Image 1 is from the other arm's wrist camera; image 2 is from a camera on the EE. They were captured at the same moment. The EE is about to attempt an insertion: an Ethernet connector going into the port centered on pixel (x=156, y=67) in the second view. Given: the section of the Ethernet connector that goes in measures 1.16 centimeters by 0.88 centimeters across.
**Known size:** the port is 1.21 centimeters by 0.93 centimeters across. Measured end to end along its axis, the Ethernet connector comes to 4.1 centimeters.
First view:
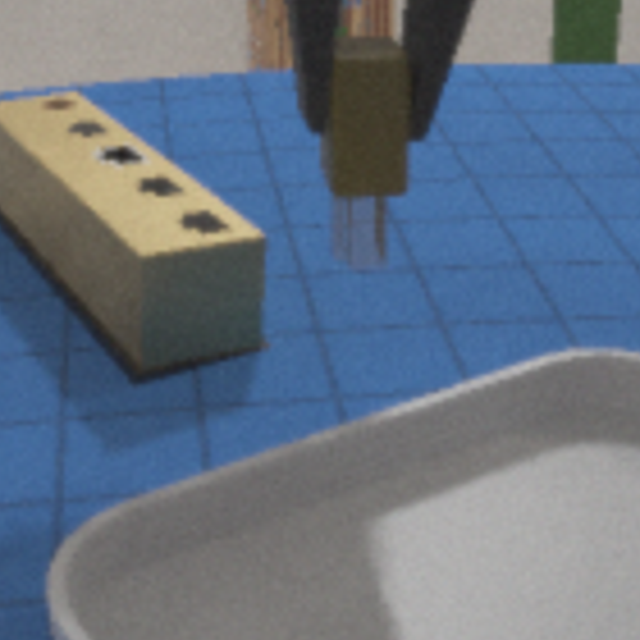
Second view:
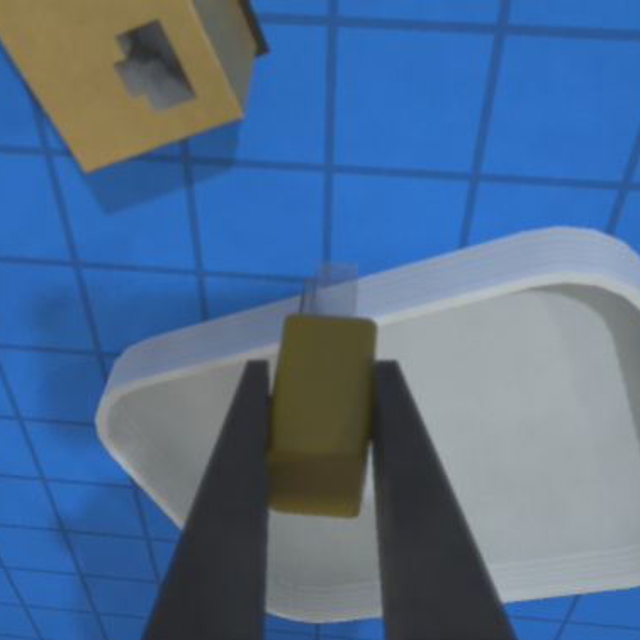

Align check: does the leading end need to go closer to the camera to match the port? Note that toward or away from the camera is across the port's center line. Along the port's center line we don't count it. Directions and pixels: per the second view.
Yes
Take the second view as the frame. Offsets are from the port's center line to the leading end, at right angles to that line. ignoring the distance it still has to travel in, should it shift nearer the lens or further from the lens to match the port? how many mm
nearer the lens, 29.0 mm
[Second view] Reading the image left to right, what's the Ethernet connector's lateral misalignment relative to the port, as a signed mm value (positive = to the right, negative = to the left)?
+32.2 mm
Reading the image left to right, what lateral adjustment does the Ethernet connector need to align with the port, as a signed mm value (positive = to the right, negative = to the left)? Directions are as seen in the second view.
-32.2 mm
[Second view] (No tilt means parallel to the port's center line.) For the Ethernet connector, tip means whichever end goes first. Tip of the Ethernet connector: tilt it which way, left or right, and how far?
4° to the left
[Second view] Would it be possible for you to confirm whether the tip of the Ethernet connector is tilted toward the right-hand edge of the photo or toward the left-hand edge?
It is tilted toward the right-hand edge.
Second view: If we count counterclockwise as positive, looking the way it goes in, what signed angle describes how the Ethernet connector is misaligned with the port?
-21°
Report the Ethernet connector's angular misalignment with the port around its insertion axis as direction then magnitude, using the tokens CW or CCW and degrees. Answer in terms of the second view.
CW 21
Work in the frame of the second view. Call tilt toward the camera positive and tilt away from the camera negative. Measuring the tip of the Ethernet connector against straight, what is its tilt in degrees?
+2°
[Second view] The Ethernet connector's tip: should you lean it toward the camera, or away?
away
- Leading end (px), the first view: x=362, y=255
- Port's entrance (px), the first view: x=205, y=222
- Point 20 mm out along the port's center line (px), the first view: x=207, y=132
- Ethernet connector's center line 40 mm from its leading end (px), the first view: x=364, y=51
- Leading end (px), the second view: x=337, y=289
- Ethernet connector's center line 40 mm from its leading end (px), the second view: x=315, y=479
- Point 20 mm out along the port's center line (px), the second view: x=132, y=137
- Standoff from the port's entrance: 7.2 mm
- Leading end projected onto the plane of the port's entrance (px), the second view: x=337, y=263
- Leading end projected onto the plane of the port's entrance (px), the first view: x=359, y=290
